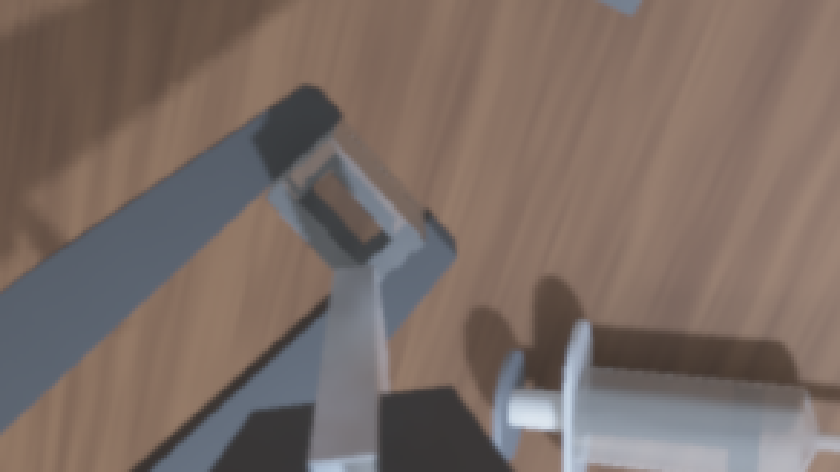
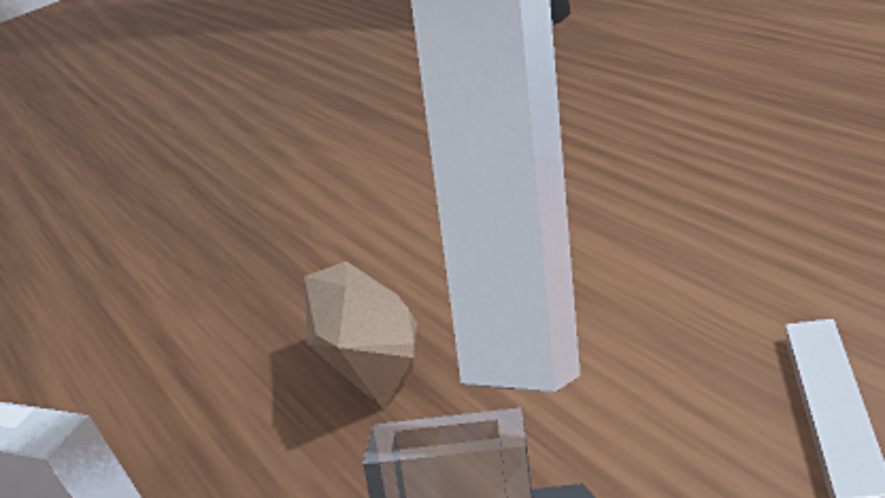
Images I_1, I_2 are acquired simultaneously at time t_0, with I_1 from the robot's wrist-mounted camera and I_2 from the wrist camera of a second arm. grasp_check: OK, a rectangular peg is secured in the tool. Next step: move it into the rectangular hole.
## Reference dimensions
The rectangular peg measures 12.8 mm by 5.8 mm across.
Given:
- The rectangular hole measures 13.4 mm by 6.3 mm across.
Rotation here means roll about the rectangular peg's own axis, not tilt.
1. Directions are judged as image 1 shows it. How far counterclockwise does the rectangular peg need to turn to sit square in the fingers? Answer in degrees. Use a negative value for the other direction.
0

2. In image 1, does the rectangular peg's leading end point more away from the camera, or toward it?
Away

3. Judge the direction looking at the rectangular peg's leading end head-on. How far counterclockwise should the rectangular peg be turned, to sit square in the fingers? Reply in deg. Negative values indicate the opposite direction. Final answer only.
0
